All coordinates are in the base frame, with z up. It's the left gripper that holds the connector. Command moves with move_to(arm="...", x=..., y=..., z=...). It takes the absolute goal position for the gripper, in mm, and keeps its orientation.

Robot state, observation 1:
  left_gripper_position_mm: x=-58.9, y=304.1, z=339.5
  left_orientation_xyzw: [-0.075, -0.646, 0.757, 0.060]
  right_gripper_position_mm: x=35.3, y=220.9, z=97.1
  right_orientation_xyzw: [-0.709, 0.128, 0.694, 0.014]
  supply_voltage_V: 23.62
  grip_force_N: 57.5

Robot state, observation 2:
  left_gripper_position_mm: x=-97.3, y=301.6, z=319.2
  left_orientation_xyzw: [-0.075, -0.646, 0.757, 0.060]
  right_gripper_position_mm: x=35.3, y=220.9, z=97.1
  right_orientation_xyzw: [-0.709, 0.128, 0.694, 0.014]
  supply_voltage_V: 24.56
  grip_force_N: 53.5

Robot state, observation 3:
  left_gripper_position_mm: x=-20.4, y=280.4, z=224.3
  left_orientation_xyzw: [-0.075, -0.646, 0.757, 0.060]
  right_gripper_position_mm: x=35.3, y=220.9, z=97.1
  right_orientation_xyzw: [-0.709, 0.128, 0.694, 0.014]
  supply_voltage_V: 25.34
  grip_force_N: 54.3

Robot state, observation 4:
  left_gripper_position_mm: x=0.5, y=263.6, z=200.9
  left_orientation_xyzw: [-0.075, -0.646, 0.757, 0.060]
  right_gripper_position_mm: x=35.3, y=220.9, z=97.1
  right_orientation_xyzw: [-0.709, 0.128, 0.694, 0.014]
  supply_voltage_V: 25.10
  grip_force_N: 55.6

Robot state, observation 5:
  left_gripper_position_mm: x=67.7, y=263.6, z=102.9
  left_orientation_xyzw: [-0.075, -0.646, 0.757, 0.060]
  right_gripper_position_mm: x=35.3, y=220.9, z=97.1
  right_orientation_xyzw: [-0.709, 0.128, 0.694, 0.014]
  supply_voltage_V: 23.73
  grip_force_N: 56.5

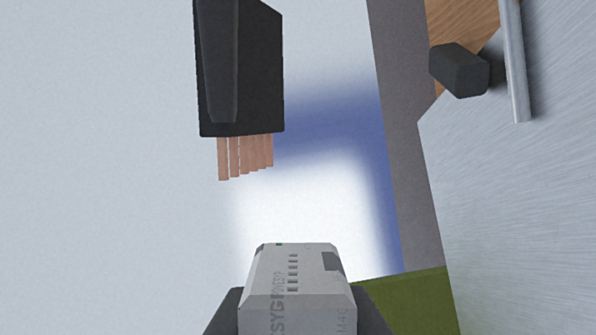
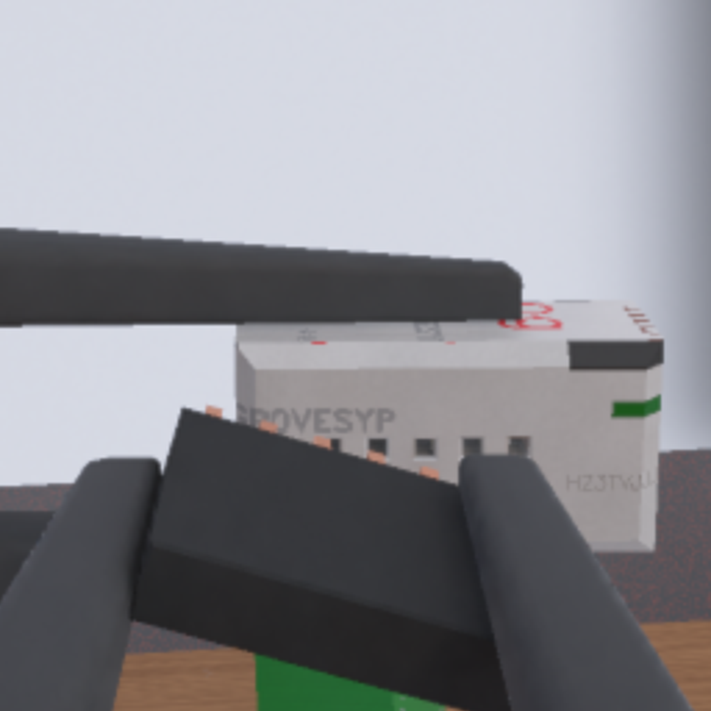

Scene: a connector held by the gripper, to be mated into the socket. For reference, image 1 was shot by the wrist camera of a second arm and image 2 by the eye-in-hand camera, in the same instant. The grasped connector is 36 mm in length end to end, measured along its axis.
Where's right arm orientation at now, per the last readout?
[-0.709, 0.128, 0.694, 0.014]
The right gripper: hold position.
move_to(arm="right", x=35.3, y=220.9, z=97.1)
